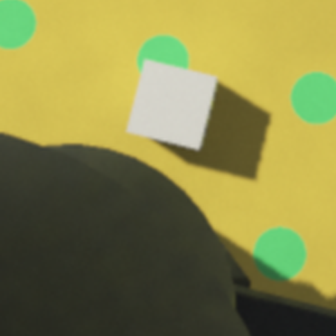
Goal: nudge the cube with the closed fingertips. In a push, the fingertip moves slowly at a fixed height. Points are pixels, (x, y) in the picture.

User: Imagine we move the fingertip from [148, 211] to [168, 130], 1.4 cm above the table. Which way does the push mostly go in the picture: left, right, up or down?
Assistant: up

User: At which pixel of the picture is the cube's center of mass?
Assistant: [174, 104]

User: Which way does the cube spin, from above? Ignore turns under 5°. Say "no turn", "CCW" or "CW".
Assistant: no turn
